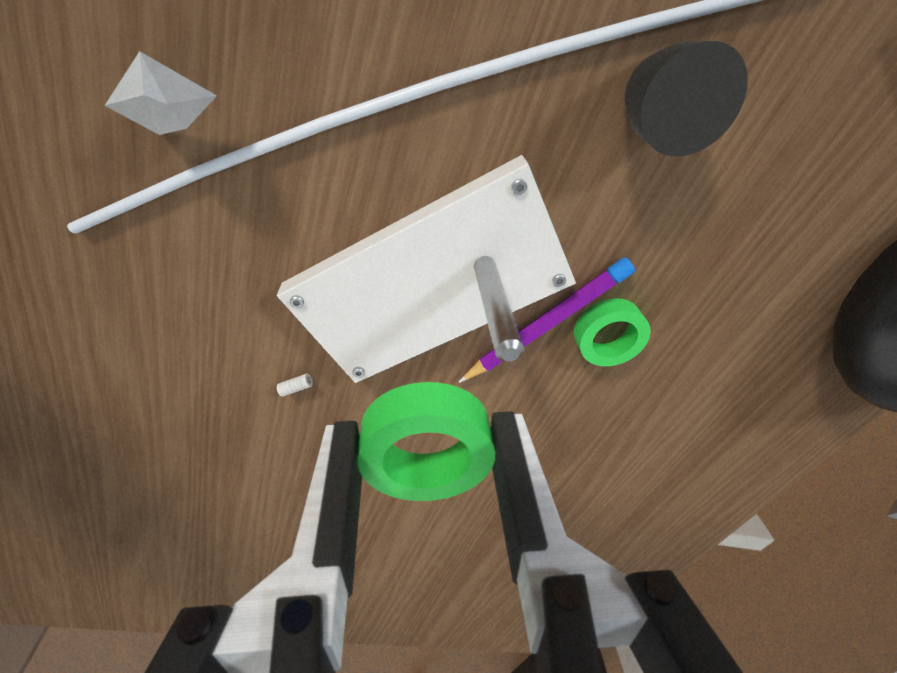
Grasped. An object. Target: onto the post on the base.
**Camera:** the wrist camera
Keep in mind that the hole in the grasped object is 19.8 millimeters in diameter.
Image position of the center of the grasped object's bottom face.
[425, 427]

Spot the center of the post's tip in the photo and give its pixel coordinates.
[510, 354]

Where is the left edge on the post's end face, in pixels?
[501, 356]

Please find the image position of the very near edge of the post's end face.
[510, 347]

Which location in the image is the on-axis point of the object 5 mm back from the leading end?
[426, 444]

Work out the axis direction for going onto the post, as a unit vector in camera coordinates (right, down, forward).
[-0.07, -0.59, 0.81]

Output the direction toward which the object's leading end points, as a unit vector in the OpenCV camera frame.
[-0.07, -0.60, 0.80]

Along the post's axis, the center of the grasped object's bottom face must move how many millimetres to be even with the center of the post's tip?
22.5 mm

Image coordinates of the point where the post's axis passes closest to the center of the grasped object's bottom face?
[528, 415]

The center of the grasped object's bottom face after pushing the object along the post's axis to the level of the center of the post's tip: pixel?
[422, 365]

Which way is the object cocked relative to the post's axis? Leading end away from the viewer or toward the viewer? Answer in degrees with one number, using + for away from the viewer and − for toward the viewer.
-1

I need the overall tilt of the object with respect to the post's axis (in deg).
1
